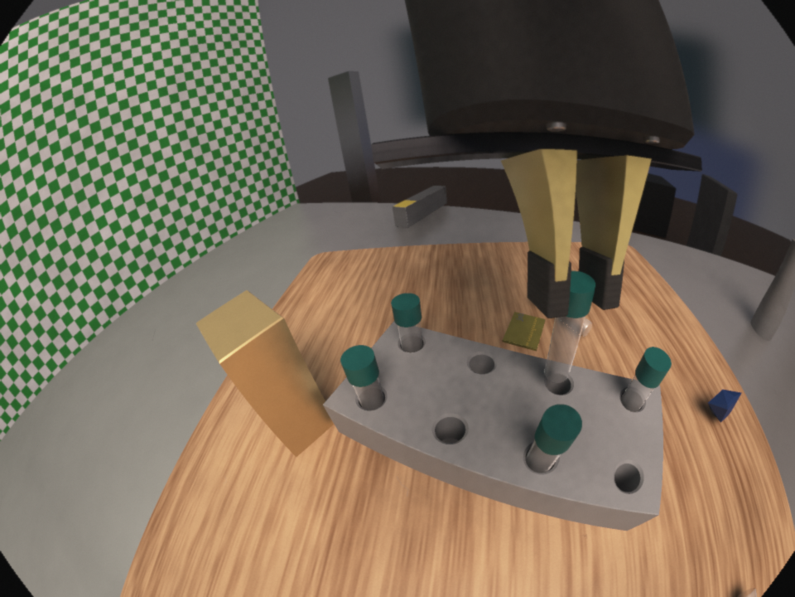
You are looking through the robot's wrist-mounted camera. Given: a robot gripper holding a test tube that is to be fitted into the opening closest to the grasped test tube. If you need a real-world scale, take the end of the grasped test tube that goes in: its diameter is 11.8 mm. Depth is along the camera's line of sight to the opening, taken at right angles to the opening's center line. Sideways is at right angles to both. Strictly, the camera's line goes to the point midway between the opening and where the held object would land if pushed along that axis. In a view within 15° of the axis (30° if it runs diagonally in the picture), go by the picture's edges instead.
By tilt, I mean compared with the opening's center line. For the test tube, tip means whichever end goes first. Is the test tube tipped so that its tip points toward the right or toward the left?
Its tip points toward the right.

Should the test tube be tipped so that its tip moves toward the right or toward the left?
Its tip should move toward the left.

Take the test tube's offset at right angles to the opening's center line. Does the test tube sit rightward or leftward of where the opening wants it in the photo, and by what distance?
Leftward, 2.9 mm

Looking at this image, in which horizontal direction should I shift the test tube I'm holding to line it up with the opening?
To the right.

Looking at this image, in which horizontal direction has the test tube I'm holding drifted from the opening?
To the left.
